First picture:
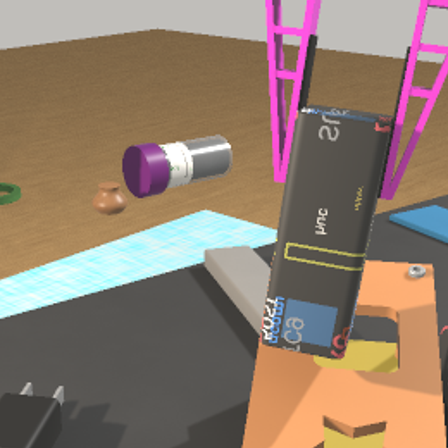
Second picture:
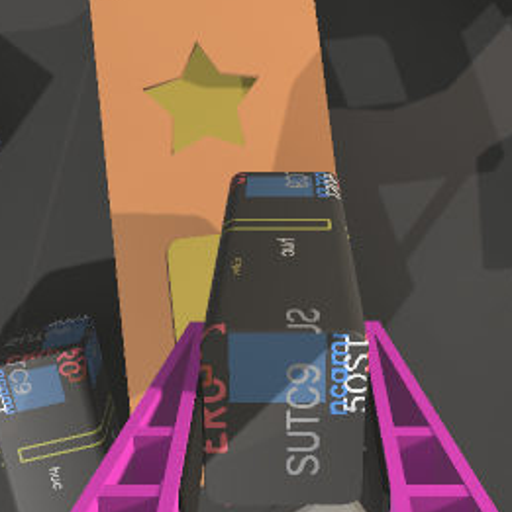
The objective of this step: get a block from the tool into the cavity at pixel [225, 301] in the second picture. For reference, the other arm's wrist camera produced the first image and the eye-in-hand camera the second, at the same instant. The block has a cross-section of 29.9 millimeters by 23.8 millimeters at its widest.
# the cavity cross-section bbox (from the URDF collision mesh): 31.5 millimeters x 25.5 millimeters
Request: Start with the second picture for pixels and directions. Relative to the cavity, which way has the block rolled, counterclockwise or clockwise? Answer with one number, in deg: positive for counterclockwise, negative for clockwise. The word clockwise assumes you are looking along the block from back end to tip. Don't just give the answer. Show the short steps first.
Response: Across its tip, its midline runs from (231, 233) to (337, 233)
Matched to the cavity, that would run from (231, 238) to (337, 228)
So it's rolled about 6° clockwise
So: -6
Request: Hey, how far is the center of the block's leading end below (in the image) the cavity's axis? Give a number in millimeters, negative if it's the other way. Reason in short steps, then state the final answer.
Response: Tip at (284, 233), cavity at (225, 301)
Gap along the axis ≈ 10.7 mm
Pushed straight in, it lands at (282, 230)
Its miss has a component of 70.6 px toward the top of the picture
Scale that way ≈ 4.3 px/mm
Offset = 70.6 / 4.3 = 16.4 mm
So: -16.4
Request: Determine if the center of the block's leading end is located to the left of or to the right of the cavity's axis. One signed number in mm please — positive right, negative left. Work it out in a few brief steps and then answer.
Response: Tip at (284, 233), cavity at (225, 301)
Gap along the axis ≈ 10.7 mm
Pushed straight in, it lands at (282, 230)
Its miss has a component of 56.3 px right
Scale that way ≈ 4.25 px/mm
Offset = 56.3 / 4.25 = 13.2 mm
So: 13.2
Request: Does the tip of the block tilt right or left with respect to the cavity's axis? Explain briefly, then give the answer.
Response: Tip at (284, 233)
50 mm back along its center line: (284, 367)
If it were straight, that would be at (301, 253)
The difference has a component of 15.5 px left
At about 6.26 px/mm, that's 15.5 / 6.26 = 2.5 mm
Its back end leans asin(2.5 / 50) = 3° that way, so its tip points right
So: right
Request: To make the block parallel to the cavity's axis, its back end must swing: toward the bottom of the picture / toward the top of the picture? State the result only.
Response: up
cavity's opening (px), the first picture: (357, 335)
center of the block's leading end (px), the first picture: (306, 336)
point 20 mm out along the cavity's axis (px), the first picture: (363, 283)
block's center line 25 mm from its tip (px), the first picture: (321, 253)
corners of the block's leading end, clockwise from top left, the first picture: (275, 313), (351, 328), (342, 361), (257, 344)
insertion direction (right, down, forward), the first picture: [0.05, 0.75, 0.66]
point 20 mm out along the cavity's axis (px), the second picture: (223, 316)
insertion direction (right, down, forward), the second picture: [-0.05, 0.10, 0.99]
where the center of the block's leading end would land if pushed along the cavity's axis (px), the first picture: (304, 363)
